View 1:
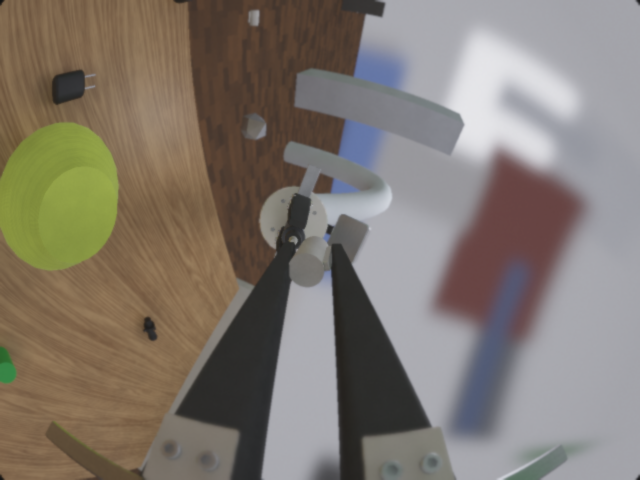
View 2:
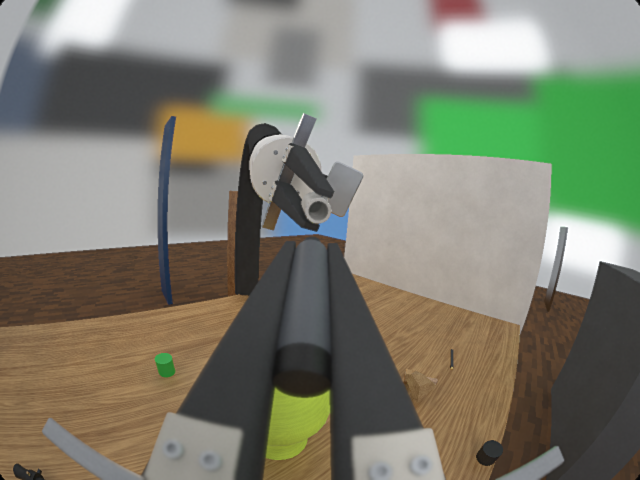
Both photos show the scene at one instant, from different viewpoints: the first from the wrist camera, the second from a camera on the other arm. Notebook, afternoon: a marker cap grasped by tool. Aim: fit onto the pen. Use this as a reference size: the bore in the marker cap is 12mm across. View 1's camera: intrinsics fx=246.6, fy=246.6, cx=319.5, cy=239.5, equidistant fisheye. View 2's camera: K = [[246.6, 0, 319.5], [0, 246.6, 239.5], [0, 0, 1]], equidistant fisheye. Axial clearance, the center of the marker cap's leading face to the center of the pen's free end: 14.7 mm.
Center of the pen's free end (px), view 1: (293, 242)
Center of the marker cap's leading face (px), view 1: (314, 249)
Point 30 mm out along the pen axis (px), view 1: (292, 253)
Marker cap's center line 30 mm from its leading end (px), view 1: (306, 269)
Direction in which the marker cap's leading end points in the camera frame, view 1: [0.10, -0.25, 0.96]
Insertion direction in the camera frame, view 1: [-0.09, -0.17, 0.98]
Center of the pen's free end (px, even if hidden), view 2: (312, 239)
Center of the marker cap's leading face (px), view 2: (318, 211)
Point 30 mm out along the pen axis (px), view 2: (313, 220)
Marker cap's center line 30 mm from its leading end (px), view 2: (312, 203)
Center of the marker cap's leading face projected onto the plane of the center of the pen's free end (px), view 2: (318, 219)
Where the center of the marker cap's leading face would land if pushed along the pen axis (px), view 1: (313, 244)
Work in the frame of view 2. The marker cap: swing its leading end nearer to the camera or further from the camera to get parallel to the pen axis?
Further
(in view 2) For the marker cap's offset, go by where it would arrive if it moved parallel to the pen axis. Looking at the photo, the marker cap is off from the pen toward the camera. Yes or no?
Yes
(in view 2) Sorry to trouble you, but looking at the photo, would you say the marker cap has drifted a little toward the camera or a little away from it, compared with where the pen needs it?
toward
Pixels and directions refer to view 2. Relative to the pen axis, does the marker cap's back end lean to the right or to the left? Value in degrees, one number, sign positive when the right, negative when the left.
-8
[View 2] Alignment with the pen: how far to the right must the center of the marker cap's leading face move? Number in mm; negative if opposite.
-2.6
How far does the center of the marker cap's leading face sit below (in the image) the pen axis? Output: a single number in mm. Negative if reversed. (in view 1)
+1.8
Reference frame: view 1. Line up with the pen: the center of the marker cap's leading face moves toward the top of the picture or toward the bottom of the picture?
Up
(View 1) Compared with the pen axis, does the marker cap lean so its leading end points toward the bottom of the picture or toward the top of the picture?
Up
